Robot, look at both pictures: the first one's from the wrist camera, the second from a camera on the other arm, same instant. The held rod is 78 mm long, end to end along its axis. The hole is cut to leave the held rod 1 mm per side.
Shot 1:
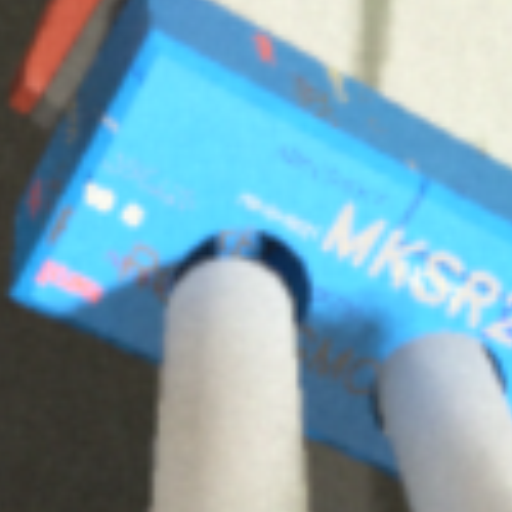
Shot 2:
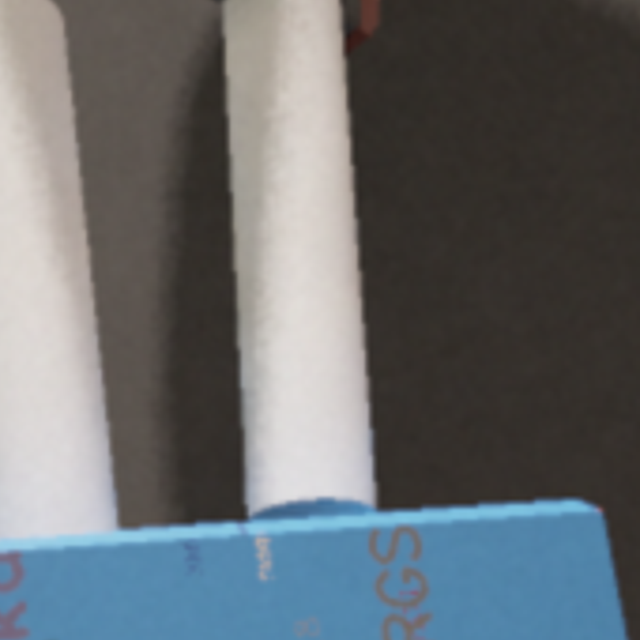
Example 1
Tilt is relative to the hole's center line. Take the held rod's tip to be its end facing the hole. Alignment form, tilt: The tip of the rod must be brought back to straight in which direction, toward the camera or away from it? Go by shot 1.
The tip must be brought back 3° toward the camera.
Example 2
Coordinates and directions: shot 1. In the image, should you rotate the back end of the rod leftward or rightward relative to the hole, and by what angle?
Rightward, 4°
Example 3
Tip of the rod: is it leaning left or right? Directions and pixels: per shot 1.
Right.
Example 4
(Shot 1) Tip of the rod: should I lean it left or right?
Left.
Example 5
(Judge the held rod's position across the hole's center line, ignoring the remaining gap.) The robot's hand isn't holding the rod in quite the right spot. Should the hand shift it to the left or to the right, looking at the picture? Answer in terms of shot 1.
It should shift it to the right.
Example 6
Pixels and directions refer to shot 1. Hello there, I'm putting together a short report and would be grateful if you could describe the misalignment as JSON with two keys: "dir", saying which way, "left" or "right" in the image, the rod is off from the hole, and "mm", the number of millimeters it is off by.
{"dir": "left", "mm": 1}
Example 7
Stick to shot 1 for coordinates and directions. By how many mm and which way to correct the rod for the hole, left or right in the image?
1 mm right
